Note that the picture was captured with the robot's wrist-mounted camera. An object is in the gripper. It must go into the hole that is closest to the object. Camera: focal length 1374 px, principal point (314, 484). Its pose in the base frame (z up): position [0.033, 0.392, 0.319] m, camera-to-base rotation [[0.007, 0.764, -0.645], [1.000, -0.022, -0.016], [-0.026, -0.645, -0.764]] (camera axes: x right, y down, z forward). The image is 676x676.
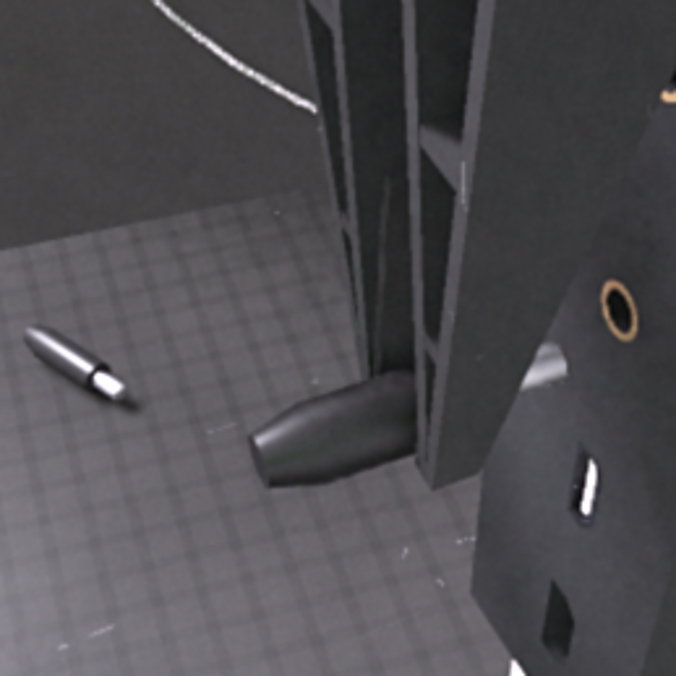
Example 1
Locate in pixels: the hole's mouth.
(619, 310)
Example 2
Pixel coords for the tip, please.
(561, 359)
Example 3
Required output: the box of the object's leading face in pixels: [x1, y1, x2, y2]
[554, 346, 569, 373]
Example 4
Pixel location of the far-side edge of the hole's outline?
(608, 314)
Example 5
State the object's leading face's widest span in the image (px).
29 px
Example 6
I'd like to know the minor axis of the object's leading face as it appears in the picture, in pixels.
12 px
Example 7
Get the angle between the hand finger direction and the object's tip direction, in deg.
91°
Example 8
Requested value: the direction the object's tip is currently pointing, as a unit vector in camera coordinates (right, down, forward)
[0.92, -0.32, 0.21]
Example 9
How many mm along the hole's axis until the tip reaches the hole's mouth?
7.5 mm
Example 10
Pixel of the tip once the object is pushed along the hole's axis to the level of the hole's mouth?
(610, 342)
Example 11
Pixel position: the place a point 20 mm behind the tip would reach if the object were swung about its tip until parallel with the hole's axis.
(427, 407)
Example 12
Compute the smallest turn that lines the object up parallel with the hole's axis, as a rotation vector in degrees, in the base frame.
[-1, 0, 2]
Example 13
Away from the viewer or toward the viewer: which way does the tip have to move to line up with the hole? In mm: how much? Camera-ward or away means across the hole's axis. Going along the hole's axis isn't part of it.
toward, 5.2 mm
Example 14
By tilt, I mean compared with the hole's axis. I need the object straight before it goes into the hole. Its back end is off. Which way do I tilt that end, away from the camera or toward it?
Toward the camera.
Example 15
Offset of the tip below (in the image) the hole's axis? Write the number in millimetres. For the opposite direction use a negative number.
3.5
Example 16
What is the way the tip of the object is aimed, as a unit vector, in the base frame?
[-0.37, 0.93, 0.02]
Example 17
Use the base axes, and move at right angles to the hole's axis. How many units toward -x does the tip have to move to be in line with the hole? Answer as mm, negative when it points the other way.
-0.6
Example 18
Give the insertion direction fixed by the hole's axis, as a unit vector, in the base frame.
[-0.41, 0.91, 0.00]
